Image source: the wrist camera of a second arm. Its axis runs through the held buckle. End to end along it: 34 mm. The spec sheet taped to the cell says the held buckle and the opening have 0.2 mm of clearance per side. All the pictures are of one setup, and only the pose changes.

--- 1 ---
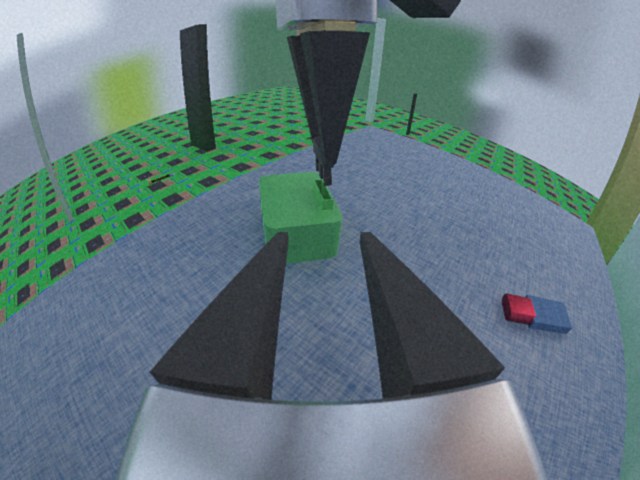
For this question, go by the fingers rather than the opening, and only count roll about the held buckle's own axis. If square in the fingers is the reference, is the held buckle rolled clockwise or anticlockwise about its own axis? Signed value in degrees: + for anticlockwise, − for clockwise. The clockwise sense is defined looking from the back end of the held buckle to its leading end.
0
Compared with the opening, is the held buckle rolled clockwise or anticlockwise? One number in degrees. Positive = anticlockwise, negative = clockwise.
0
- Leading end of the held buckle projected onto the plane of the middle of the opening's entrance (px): [322, 187]
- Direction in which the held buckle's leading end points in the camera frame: [0.03, 0.74, 0.68]

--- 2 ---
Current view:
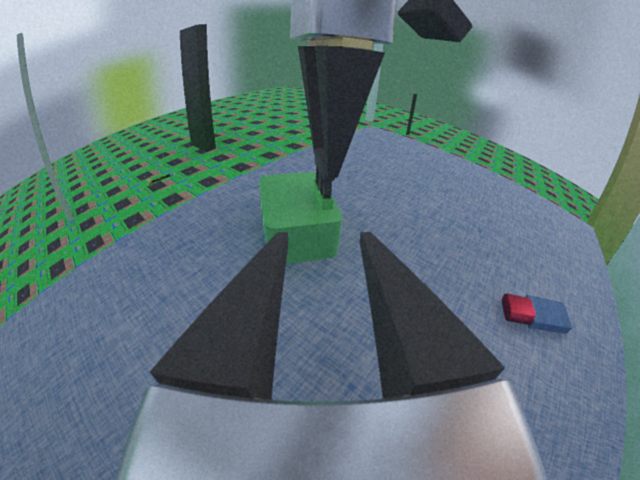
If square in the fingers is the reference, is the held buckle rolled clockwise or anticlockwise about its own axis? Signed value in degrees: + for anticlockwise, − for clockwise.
0
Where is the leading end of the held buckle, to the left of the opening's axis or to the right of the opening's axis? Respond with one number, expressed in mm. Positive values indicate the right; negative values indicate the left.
0.0
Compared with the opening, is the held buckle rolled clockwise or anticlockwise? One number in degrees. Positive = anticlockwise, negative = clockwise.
0
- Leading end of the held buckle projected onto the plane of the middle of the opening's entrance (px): [322, 189]
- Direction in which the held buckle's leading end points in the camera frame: [-0.05, 0.75, 0.66]

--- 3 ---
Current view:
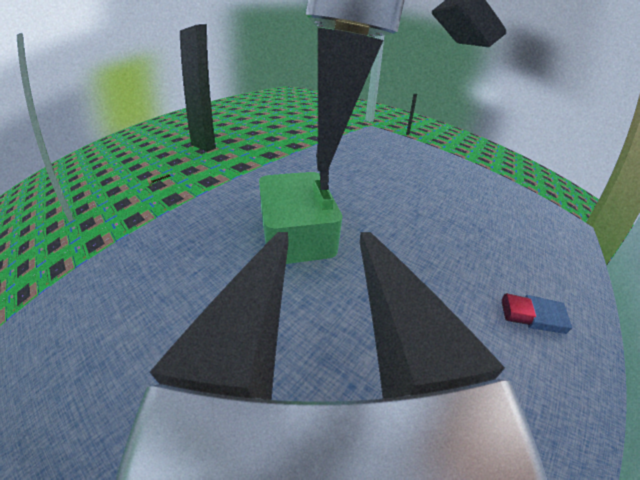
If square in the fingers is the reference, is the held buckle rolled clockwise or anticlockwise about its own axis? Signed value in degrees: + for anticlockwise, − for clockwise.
+1
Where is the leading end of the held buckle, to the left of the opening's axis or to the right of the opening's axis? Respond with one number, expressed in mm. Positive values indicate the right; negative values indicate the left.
+1.7
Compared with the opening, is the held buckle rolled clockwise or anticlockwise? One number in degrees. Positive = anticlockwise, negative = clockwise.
-16
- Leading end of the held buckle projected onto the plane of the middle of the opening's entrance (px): [324, 191]
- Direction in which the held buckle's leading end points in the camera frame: [0.07, 0.77, 0.63]

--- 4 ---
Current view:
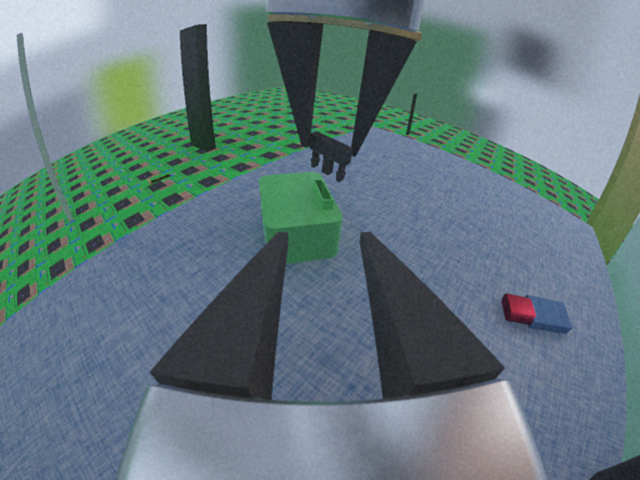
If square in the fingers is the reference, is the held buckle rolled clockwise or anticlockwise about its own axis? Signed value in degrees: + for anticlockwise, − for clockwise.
-28
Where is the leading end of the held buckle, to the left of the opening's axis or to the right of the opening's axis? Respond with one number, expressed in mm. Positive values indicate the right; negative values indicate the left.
+2.8
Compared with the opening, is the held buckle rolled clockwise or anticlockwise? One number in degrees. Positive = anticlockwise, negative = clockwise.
+36
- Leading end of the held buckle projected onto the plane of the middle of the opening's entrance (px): [325, 190]
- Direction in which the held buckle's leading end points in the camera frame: [-0.08, 0.63, 0.78]

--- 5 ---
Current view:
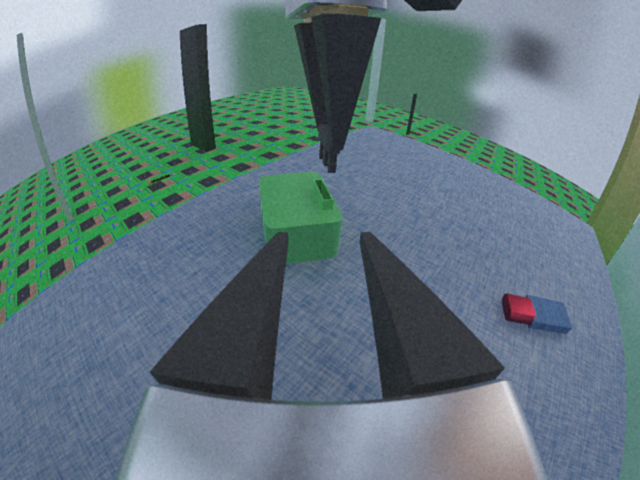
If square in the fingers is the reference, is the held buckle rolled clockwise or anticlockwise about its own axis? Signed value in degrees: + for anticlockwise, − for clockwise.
0
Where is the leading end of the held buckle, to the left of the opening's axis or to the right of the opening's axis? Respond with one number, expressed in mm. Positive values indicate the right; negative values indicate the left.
+2.3
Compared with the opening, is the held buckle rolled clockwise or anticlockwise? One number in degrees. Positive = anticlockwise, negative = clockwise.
+1
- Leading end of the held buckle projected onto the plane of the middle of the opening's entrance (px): [325, 186]
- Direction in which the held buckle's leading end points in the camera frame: [-0.05, 0.75, 0.66]

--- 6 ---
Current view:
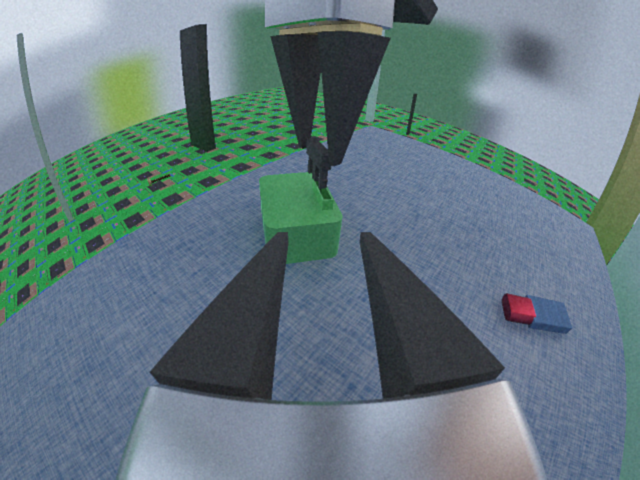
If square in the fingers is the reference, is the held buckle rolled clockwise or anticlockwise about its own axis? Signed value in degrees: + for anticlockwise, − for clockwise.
-15
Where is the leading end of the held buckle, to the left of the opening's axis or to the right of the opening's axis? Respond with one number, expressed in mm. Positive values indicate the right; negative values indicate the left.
-6.1
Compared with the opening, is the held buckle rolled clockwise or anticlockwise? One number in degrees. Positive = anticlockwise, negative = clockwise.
+7
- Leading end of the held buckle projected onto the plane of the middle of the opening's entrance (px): [316, 189]
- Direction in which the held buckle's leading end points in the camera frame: [-0.06, 0.74, 0.67]

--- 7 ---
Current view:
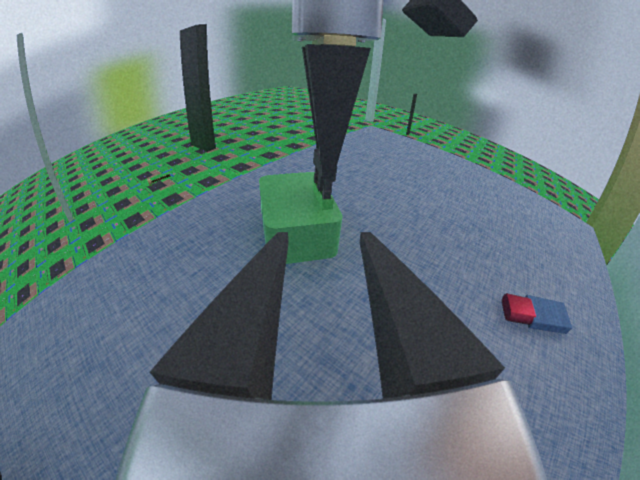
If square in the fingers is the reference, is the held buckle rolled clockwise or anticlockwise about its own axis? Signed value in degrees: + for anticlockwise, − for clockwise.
+11
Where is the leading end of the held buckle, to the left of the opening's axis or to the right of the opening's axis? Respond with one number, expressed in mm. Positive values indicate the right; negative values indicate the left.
-0.9
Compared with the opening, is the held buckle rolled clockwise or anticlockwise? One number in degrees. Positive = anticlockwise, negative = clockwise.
+3
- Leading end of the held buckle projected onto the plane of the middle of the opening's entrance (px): [321, 190]
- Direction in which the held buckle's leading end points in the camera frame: [-0.08, 0.74, 0.66]

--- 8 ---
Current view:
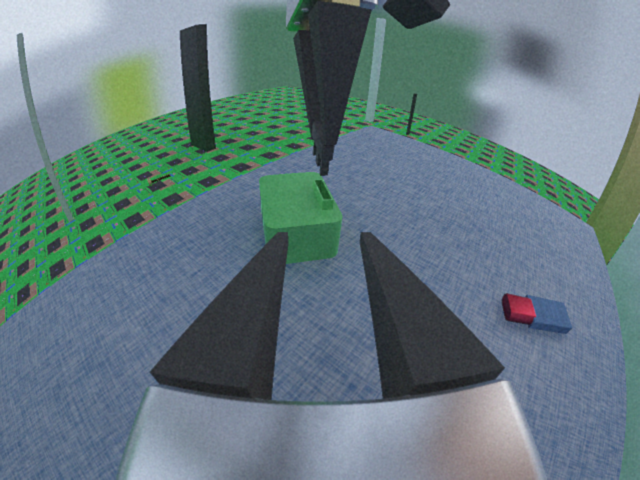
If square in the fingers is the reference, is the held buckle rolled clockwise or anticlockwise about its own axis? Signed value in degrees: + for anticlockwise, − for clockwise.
-1
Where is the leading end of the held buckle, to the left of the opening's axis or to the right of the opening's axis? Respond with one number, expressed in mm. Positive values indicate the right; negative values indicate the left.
-4.2
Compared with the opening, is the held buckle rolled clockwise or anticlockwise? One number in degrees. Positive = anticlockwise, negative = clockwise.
0
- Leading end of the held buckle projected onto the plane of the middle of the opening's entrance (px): [318, 186]
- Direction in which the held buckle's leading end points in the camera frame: [-0.08, 0.56, 0.82]
